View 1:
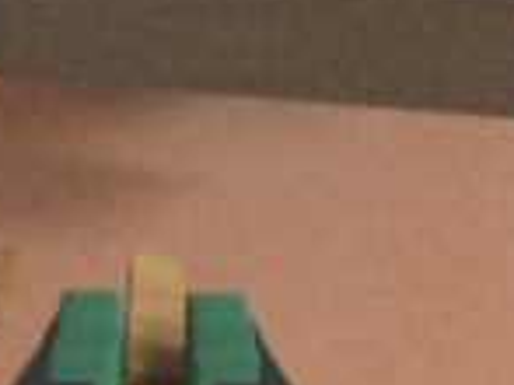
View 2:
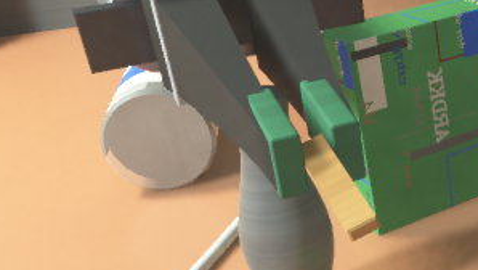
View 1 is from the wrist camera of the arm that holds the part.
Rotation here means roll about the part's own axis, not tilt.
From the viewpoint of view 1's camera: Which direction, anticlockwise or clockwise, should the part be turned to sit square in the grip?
Anticlockwise
